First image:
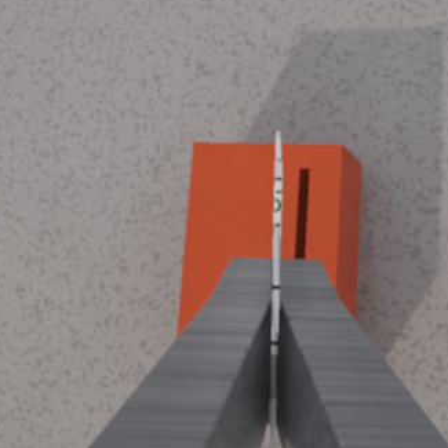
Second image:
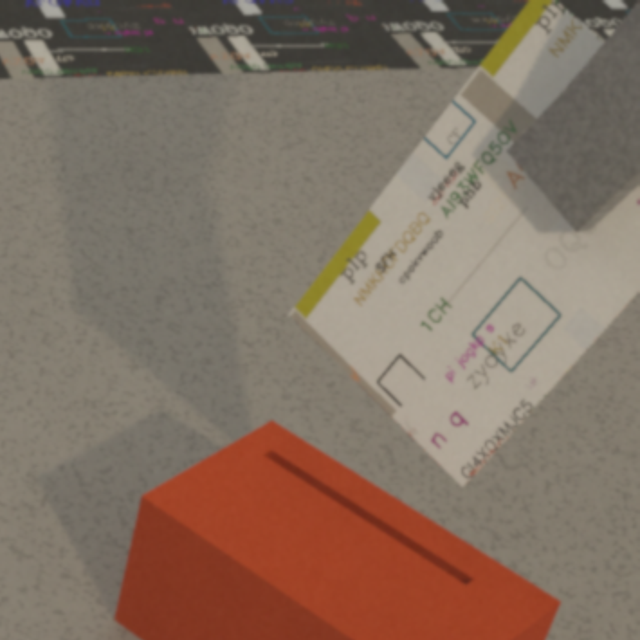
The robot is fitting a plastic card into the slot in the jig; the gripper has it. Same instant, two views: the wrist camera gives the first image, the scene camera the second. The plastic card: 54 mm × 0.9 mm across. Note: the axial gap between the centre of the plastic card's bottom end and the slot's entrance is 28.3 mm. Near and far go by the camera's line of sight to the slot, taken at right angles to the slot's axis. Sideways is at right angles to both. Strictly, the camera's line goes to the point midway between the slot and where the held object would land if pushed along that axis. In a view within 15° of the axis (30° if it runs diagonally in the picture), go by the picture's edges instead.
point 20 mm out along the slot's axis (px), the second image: (388,444)
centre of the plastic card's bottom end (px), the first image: (274,236)
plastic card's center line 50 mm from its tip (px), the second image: (522,220)
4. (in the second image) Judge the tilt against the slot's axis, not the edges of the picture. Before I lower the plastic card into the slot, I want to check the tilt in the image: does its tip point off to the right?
No
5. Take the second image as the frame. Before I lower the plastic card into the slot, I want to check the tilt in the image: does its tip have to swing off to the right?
Yes
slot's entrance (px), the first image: (299,264)
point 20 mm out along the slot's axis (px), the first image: (281,262)
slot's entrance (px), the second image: (365,515)
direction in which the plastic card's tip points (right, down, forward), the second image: [-0.46, 0.68, 0.57]
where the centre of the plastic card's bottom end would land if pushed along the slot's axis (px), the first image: (300,242)
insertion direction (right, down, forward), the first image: [0.27, 0.21, 0.94]
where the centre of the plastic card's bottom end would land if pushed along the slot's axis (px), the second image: (342,500)
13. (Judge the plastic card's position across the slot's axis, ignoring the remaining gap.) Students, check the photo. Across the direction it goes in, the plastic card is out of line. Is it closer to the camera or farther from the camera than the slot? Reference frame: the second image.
Farther
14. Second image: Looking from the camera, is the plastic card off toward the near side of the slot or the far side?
Far side
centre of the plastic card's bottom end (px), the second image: (374,399)
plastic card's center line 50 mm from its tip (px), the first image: (274,293)
